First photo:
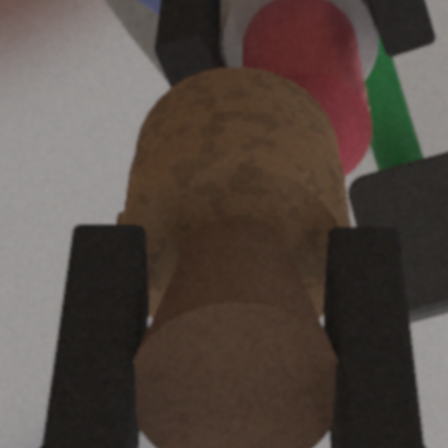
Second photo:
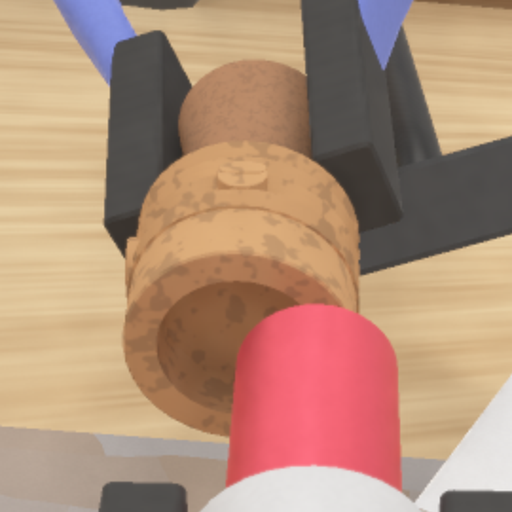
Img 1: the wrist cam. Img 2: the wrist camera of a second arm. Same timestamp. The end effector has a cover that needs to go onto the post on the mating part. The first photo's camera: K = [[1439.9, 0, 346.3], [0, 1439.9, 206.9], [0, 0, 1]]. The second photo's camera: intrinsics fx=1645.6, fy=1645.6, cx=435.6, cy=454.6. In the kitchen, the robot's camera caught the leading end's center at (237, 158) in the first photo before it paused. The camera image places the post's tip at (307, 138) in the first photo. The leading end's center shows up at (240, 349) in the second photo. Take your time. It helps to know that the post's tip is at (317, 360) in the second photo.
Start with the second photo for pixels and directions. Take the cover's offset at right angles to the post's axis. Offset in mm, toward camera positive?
-3.7 mm
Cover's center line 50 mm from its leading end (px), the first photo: (236, 383)
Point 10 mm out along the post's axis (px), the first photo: (310, 172)
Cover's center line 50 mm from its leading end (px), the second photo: (258, 137)
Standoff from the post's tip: 6.0 mm
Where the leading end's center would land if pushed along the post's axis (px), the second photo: (237, 381)
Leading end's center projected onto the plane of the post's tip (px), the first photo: (237, 138)
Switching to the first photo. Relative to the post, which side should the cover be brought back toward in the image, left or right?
Right
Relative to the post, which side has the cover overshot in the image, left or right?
Left
